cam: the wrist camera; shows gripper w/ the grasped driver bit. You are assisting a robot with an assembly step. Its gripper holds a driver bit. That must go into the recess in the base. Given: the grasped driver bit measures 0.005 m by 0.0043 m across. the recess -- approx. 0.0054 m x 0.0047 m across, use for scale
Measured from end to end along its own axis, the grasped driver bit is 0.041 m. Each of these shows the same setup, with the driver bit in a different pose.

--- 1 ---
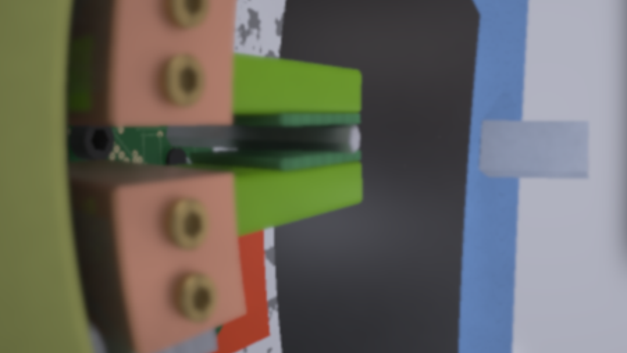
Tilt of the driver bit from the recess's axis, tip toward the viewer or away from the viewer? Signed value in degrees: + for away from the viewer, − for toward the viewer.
-7

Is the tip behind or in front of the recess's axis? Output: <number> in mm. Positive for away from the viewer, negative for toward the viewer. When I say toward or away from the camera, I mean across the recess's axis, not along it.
2
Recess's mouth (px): x=100, y=140
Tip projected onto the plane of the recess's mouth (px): x=108, y=130

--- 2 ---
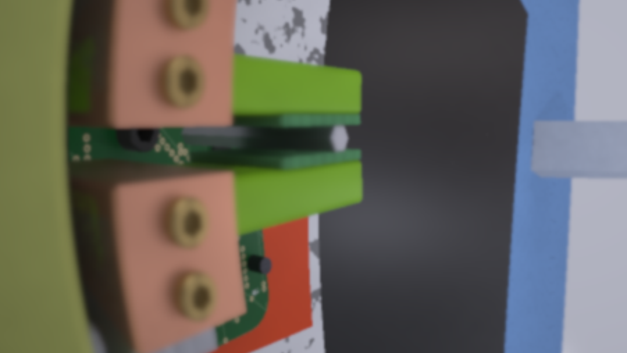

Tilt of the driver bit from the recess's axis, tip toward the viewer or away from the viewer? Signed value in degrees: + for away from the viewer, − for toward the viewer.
0

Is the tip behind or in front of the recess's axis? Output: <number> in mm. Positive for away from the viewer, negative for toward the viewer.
0
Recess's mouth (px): x=145, y=132
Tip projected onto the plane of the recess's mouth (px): x=145, y=132

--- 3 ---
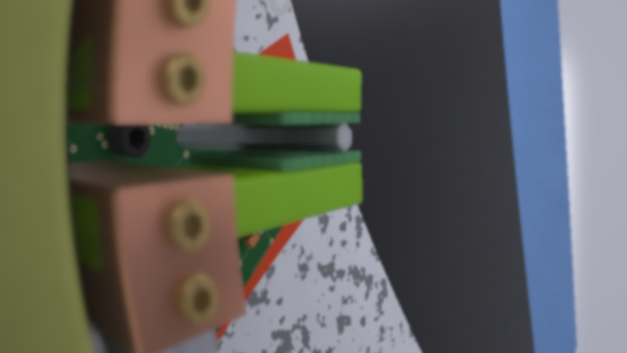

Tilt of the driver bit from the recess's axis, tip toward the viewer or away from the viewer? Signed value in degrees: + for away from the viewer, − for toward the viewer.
-3

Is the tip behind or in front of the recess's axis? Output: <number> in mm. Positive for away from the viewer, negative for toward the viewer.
-1
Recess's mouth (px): x=137, y=138
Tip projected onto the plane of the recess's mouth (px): x=133, y=134

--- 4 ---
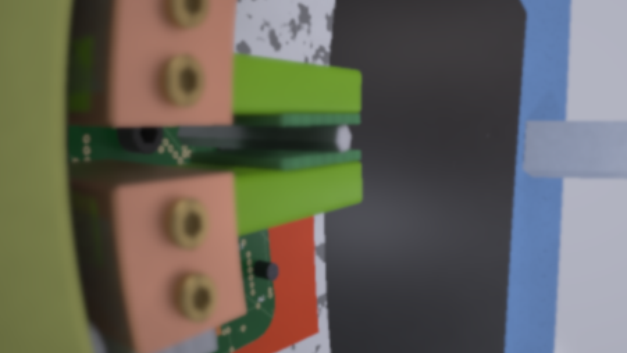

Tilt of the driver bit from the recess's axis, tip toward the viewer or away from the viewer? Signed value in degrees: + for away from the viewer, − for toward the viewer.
-2

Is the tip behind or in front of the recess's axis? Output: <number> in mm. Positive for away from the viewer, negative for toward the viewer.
2
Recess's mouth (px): x=148, y=132
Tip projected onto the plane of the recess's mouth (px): x=154, y=132

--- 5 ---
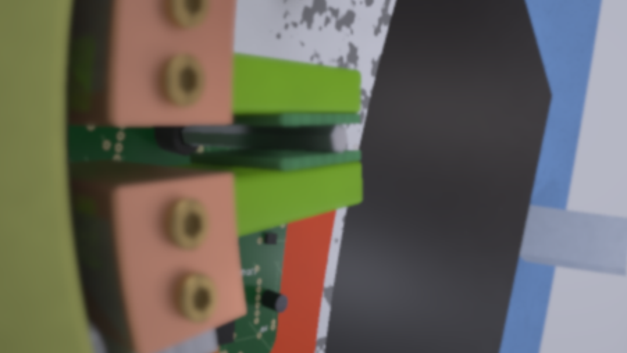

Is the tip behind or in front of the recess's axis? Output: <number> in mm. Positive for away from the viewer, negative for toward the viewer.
0
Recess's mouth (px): x=188, y=134
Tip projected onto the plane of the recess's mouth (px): x=188, y=133

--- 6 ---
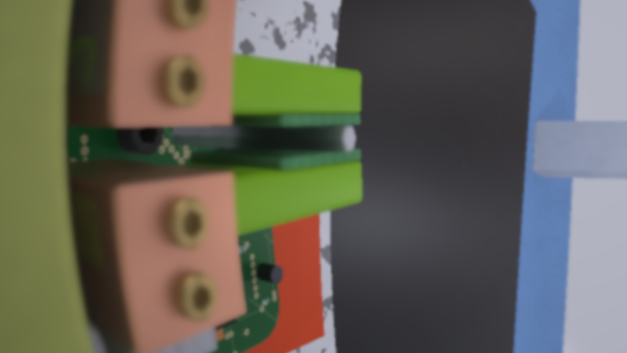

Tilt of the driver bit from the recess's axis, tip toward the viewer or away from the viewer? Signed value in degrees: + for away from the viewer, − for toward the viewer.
-8

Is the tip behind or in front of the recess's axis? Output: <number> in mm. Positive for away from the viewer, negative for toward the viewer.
1
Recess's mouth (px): x=148, y=132
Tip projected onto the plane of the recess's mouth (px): x=153, y=132

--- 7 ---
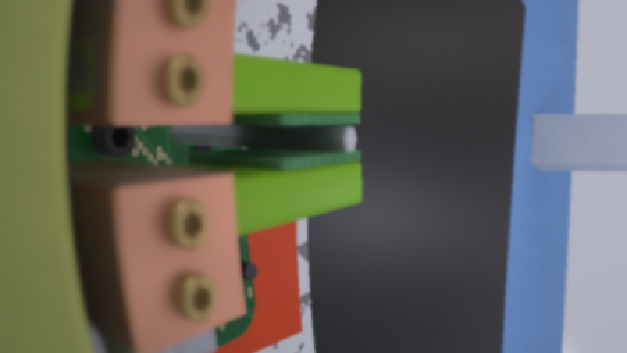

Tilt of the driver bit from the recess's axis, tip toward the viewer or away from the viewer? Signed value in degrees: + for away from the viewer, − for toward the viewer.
-9

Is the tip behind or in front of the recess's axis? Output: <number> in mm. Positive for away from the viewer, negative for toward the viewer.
3
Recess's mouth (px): x=120, y=136
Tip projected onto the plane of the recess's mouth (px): x=130, y=130

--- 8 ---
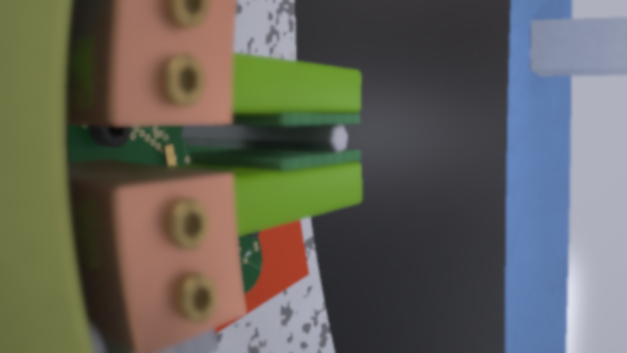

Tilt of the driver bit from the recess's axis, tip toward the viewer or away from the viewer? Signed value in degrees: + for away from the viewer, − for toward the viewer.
0

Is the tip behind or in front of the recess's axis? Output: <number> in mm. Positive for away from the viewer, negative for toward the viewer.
5
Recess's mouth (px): x=116, y=127
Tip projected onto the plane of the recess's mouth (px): x=133, y=131
